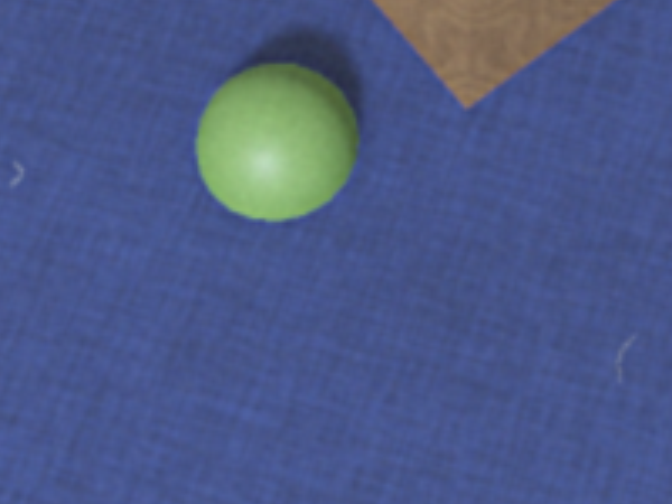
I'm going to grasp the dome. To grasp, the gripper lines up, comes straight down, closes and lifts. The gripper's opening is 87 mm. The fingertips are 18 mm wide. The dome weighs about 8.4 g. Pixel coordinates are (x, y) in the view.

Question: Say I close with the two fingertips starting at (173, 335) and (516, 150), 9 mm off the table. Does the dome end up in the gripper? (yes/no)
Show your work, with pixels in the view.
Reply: Way in: clear.
Between the pads: nothing. They close 8 mm to the side of it.
Answer: no
